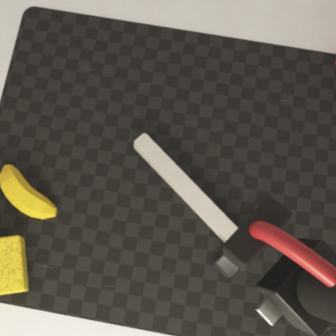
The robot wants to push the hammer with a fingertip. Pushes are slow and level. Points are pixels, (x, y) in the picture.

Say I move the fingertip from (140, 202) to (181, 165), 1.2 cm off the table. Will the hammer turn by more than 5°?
Yes
